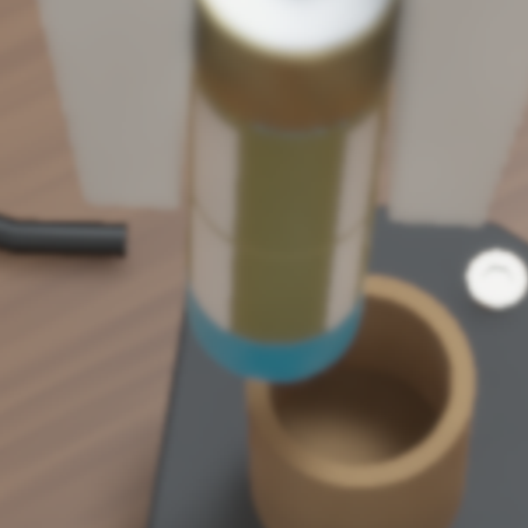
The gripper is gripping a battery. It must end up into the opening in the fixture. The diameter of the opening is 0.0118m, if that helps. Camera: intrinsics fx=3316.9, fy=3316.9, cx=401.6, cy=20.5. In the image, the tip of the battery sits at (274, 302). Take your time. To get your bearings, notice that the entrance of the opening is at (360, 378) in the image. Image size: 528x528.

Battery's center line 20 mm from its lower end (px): (284, 163)
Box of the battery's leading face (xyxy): [190, 225, 357, 380]
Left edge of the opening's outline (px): (266, 379)
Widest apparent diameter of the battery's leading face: 167 px
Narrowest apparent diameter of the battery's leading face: 154 px
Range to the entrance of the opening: 21.1 cm
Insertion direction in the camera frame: [-0.02, 0.49, 0.87]
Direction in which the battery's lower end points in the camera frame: [-0.06, 0.46, 0.89]
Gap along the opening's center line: 11 mm
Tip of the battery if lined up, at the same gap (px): (361, 305)
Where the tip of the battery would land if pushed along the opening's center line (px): (276, 376)
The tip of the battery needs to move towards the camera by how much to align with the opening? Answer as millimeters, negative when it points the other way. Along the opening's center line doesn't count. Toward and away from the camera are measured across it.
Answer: 0
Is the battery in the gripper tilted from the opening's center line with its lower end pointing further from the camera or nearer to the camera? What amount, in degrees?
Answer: 2° further
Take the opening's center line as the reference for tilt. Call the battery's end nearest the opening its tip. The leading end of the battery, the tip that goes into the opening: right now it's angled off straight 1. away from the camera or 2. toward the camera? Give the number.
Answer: 1
